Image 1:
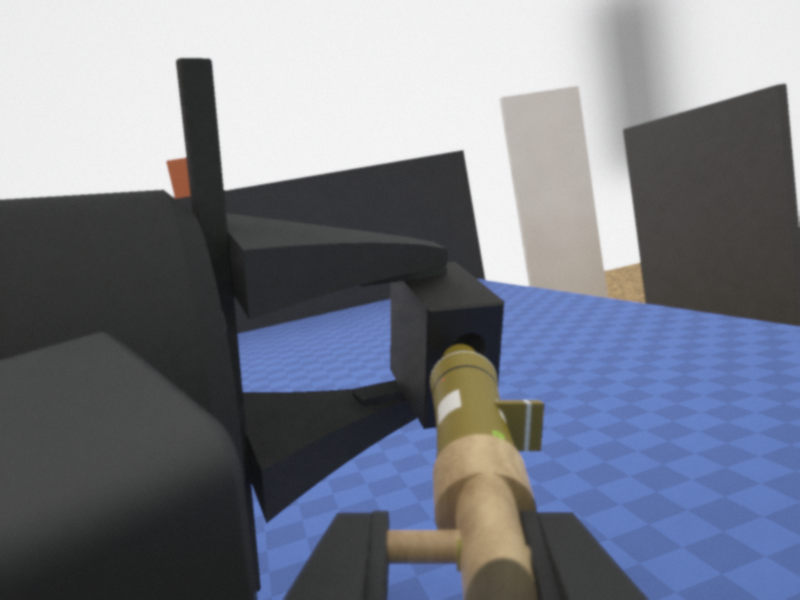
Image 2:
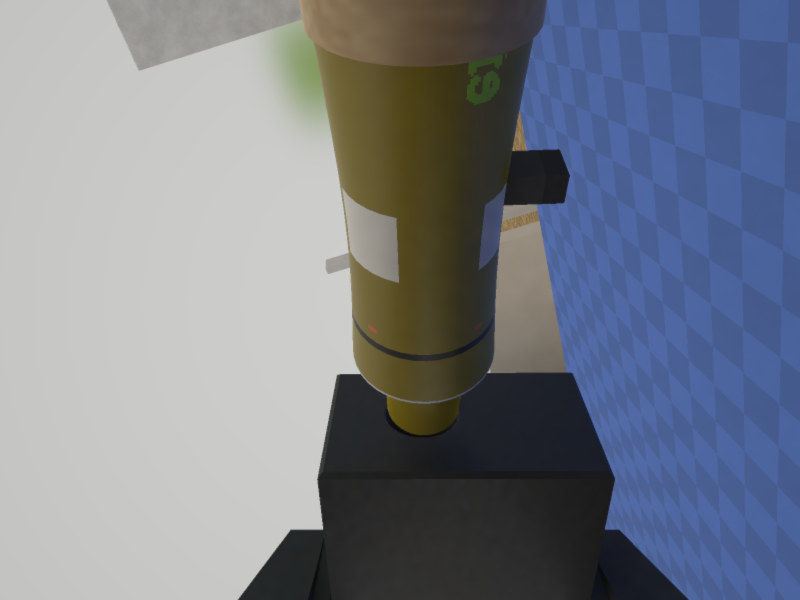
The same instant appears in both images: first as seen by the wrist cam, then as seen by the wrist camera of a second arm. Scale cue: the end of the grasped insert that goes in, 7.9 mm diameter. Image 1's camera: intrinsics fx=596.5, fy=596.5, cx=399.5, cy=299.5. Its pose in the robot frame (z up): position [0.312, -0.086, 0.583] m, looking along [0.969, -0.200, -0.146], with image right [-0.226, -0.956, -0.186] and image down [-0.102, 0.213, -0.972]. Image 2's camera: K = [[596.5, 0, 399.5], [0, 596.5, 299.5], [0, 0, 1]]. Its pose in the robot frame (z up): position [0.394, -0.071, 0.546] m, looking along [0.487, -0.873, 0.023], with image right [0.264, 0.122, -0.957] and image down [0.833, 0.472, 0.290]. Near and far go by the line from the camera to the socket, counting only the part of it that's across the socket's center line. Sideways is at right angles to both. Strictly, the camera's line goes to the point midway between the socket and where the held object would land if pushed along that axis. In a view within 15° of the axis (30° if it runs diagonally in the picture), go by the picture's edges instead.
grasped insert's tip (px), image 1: (459, 359)
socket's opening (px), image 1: (468, 350)
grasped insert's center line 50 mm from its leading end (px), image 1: (485, 513)
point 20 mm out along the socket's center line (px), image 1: (506, 392)
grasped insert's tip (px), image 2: (423, 405)
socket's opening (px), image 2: (422, 412)
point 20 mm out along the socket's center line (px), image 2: (421, 257)
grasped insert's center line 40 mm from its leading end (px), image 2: (422, 29)
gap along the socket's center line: 0.0039 m
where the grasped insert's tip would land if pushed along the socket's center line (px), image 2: (423, 432)
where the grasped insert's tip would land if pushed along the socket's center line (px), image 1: (453, 352)
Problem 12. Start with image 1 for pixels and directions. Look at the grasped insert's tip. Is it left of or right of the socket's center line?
left
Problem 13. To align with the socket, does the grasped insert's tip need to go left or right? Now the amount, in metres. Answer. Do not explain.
right, 0.0029 m
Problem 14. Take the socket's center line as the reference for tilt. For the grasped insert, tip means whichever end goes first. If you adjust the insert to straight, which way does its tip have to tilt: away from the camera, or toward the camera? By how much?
Toward the camera, 11 degrees
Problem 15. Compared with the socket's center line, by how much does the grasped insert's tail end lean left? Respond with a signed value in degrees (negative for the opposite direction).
+13
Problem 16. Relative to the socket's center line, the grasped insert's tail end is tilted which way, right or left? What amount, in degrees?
left, 13°
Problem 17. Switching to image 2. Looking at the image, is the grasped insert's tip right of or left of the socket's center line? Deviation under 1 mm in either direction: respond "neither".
neither
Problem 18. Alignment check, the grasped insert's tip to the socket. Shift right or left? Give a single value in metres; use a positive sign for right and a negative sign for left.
-0.0002
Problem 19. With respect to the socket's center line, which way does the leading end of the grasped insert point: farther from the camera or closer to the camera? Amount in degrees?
farther, 17°
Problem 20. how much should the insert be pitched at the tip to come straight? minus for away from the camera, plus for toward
+17°
